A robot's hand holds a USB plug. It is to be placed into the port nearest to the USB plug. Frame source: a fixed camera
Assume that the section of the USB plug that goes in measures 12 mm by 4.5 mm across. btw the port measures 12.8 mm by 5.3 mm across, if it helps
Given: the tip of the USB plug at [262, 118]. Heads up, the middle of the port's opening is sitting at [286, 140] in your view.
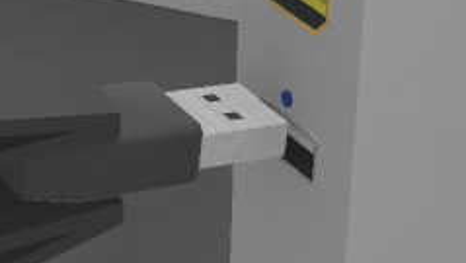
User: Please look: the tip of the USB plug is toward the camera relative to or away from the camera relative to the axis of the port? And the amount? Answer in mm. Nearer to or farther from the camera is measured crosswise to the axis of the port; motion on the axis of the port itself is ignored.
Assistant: away, 2.4 mm
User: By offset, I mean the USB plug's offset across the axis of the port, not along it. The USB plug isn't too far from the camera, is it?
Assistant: Yes, it is.
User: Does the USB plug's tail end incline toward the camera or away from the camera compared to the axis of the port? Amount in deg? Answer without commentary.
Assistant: toward, 2.8 degrees
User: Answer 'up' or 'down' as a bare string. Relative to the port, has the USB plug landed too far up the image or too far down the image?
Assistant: up
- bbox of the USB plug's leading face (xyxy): [235, 81, 290, 156]
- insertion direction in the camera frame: [0.88, -0.24, 0.40]
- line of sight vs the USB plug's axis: 60.0 degrees
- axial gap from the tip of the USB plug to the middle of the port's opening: 1.3 mm
